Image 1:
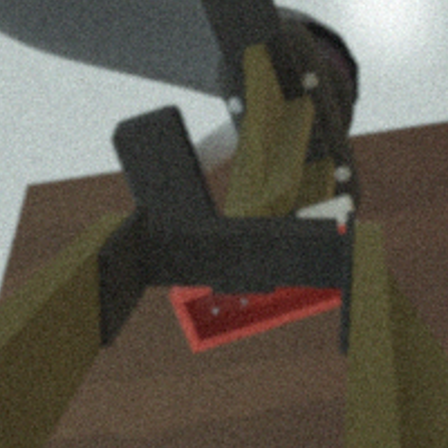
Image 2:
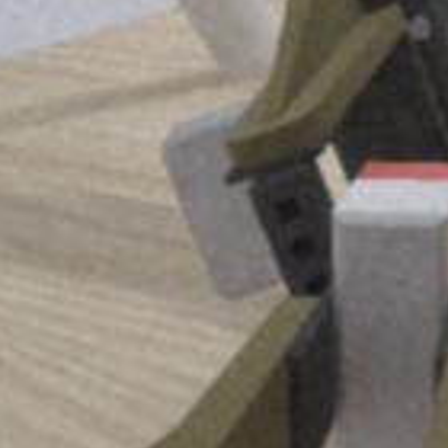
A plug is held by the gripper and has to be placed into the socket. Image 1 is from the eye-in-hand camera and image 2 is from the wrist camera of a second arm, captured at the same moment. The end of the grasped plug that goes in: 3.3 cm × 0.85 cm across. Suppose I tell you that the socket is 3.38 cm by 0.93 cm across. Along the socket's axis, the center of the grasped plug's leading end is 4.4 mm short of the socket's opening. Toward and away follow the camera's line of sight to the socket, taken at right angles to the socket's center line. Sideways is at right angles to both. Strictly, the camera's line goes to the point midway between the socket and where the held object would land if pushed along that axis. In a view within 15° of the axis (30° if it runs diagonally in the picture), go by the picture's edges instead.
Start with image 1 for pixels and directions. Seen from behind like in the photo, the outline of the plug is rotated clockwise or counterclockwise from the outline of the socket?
clockwise
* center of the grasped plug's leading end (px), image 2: (318, 287)
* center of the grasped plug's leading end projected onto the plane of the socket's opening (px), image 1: (250, 228)
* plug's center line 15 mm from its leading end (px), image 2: (323, 259)
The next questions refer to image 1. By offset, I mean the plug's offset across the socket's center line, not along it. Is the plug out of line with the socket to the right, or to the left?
left
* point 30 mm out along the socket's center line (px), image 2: (442, 228)
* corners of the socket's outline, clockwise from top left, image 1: (182, 302), (345, 248), (360, 289), (199, 342)
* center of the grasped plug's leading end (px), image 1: (248, 238)
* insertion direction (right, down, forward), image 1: [-0.06, -0.22, 0.97]
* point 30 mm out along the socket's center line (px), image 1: (260, 386)
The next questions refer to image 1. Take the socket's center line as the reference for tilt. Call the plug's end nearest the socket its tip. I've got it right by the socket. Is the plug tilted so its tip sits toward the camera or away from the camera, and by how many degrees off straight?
Tip away from the camera, 11°
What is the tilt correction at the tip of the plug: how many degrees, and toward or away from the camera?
11° toward the camera
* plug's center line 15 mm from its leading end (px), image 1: (242, 258)
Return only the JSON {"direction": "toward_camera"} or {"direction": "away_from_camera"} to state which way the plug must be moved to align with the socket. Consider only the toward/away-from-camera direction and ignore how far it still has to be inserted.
{"direction": "away_from_camera"}
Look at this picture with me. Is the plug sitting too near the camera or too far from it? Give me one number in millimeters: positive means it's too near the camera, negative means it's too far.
+13.3 mm
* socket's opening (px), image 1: (272, 295)
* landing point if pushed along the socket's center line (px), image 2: (311, 298)
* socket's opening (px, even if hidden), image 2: (417, 295)
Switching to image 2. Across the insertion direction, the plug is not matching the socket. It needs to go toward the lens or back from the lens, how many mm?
Toward the lens, 7.0 mm.
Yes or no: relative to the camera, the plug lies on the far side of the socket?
Yes
